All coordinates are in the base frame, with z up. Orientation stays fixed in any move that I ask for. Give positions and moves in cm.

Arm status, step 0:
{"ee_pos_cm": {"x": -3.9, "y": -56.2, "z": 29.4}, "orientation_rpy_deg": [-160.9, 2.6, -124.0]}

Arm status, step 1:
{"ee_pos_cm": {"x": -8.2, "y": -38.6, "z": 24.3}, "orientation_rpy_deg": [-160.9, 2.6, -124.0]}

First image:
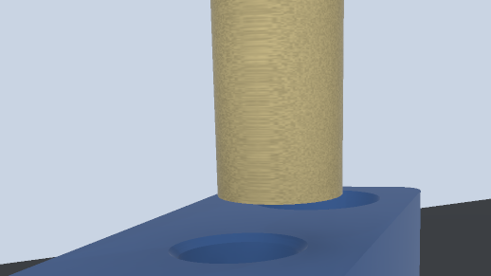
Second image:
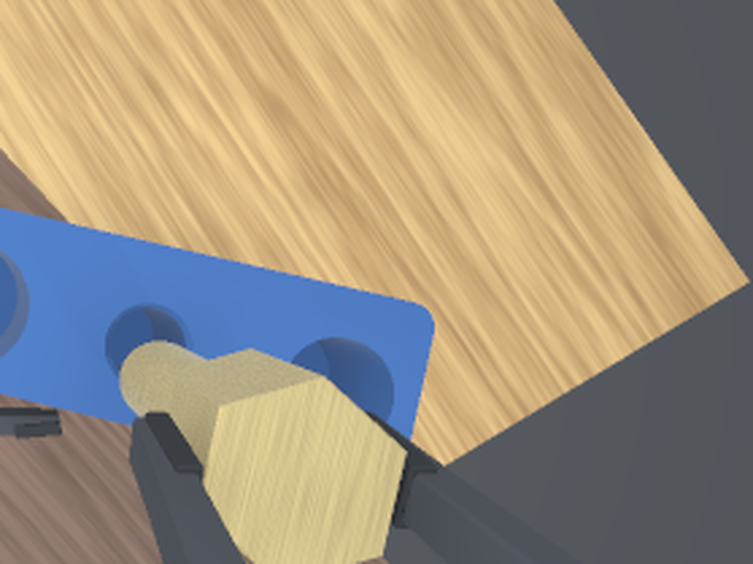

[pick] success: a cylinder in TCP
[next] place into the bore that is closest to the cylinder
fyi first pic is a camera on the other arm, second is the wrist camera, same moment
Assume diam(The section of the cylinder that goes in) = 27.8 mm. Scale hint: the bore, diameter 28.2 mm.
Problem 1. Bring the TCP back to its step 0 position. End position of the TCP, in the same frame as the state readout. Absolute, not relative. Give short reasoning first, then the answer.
Now at {"x": -8.2, "y": -38.6, "z": 24.3}
Move by {"x": 4.3, "y": -17.6, "z": 5.1}
x: -8.2 + 4.3 = -3.9
y: -38.6 - 17.6 = -56.2
z: 24.3 + 5.1 = 29.4
=> {"x": -3.9, "y": -56.2, "z": 29.4}
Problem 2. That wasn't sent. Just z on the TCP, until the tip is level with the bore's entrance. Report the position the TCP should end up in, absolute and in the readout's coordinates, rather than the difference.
{"x": -8.2, "y": -38.6, "z": 23.1}
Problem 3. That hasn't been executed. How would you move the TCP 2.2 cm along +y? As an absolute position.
{"x": -8.2, "y": -36.4, "z": 24.3}
